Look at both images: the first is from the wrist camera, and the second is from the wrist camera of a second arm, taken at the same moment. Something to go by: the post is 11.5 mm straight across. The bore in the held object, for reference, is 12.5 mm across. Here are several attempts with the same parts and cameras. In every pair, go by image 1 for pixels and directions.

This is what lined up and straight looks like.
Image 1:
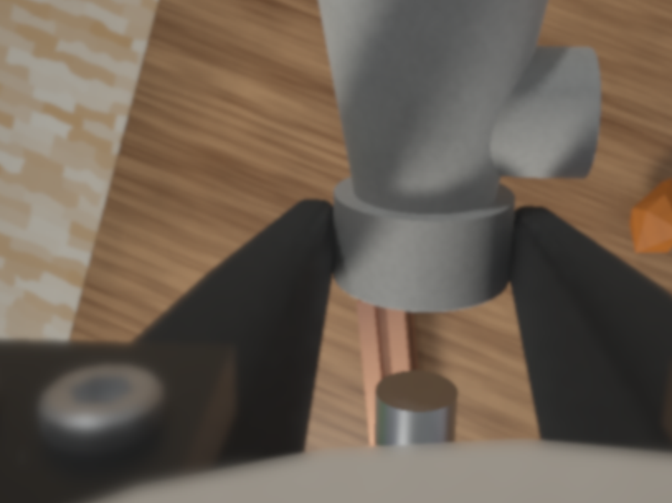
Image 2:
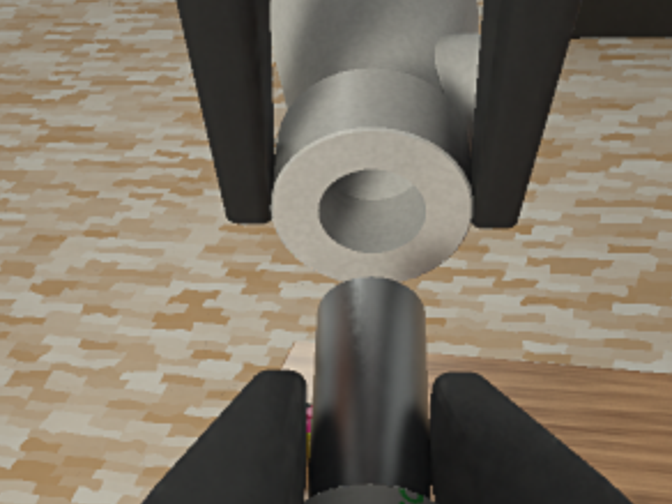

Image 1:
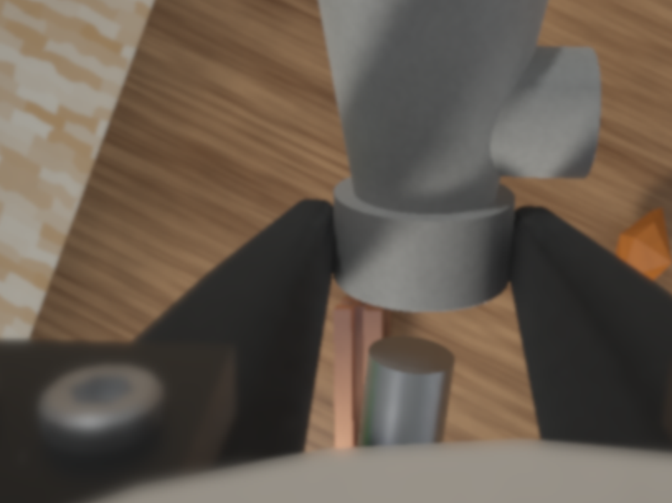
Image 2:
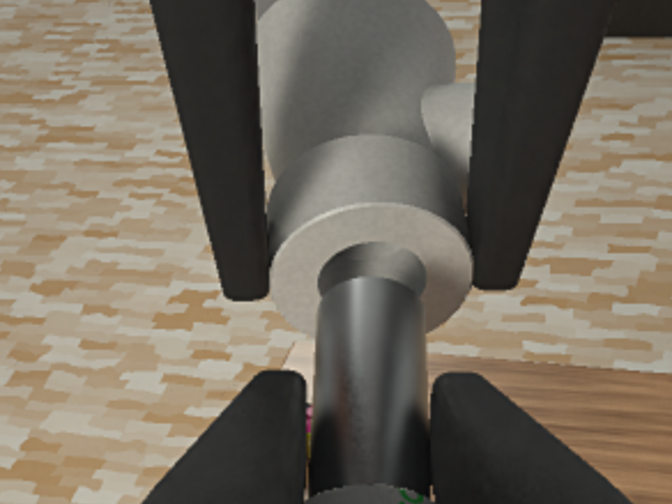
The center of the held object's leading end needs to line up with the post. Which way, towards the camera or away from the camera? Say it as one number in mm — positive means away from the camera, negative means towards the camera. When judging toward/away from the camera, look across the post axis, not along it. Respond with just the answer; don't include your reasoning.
-4
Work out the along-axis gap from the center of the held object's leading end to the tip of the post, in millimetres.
10 mm
